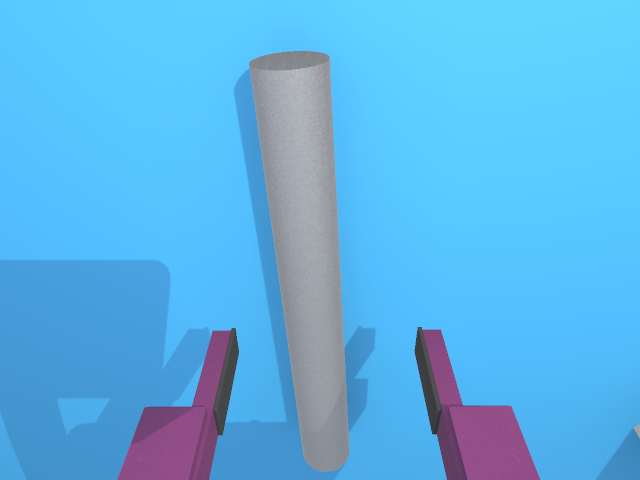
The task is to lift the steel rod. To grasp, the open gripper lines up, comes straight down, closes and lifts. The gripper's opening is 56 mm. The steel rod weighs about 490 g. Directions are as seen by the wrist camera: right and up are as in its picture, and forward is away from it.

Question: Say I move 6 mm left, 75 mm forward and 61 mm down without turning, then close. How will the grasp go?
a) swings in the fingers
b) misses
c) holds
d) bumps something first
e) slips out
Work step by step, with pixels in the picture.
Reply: Open fingertips: (252, 436) and (371, 435)
Their height above the table: 5 mm
Way in: clear.
The fingers overlap it by 17 mm from their tips.
Width at the pads: 21 mm
Once gripped, the pads press on it head-on.
Weight: about 490 g
Center of mass: (312, 307), 85 mm horizontally from the middle of where it's gripped
That's more twist than the pads can resist.
Answer: a

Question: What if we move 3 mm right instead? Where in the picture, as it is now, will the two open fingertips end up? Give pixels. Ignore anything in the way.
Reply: (248, 339) and (426, 339)

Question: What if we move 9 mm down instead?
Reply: (237, 367) and (415, 366)
